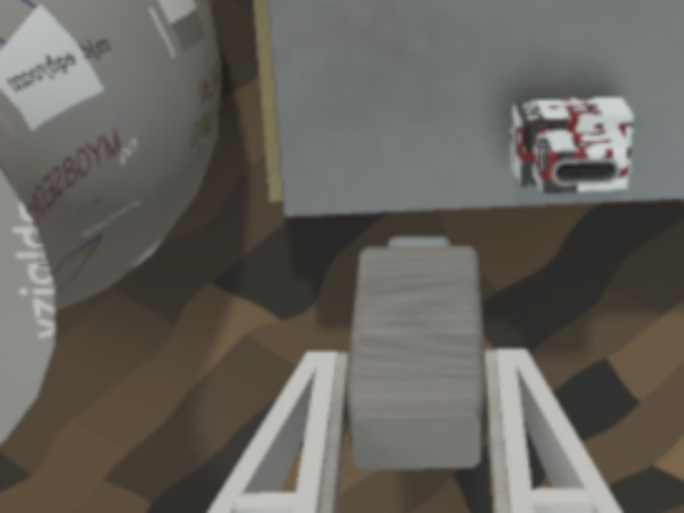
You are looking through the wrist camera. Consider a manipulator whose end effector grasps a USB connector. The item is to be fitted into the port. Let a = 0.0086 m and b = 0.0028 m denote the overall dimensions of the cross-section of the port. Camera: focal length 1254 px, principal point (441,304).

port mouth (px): (586,171)
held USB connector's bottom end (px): (419,245)
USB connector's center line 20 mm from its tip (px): (418,322)
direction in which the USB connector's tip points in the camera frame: [-0.01, -0.49, 0.87]
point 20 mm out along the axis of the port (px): (616,230)
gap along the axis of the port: 10 mm
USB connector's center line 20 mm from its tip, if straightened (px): (431,316)
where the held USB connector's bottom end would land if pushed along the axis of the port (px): (413,214)
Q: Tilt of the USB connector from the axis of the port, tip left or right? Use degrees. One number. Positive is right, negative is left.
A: 5
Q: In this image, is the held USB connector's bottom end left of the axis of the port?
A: yes
